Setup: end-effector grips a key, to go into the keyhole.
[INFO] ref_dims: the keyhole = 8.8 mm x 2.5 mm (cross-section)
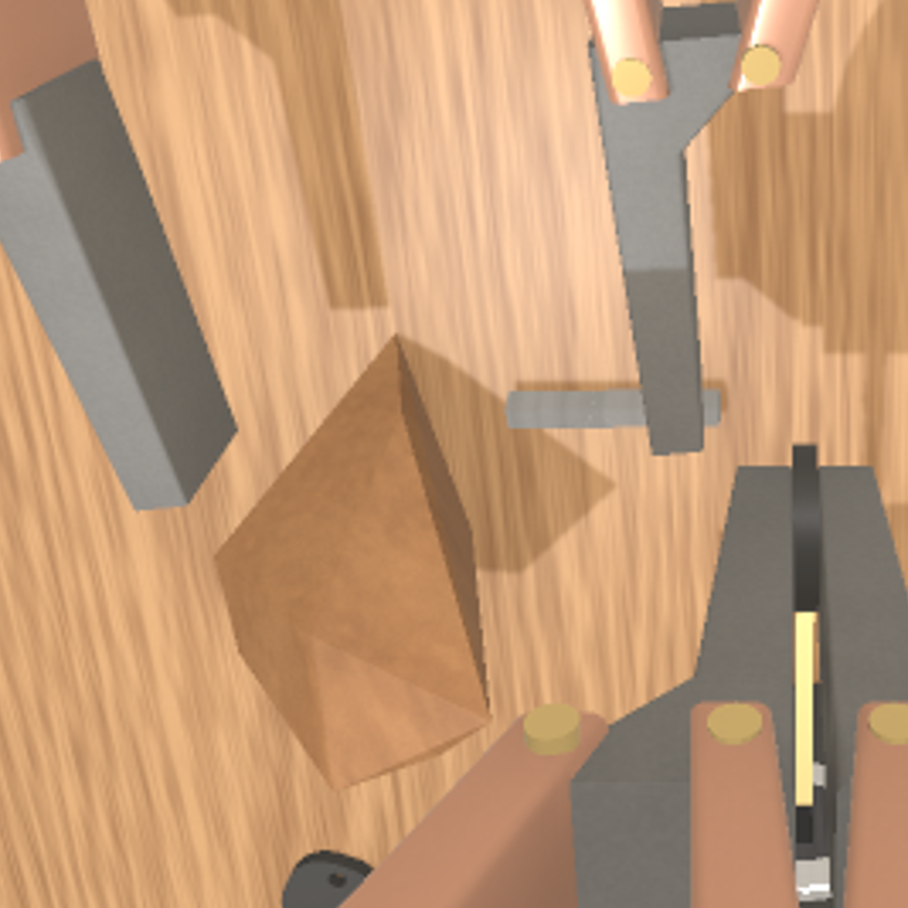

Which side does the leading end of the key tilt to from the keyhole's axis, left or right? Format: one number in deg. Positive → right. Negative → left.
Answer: 0.0

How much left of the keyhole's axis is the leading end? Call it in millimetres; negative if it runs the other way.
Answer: 0.0

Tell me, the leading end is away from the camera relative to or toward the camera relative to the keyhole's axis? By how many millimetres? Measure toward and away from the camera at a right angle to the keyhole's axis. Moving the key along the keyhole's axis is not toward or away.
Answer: 1.8 mm away
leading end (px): [803, 798]
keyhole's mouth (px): [803, 820]
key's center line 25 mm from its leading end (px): [804, 648]
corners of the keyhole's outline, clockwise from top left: [794, 797], [811, 797], [813, 844], [795, 844]
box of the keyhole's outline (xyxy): [794, 797, 813, 844]
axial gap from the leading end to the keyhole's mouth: 2.1 mm
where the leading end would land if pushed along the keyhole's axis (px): [803, 810]
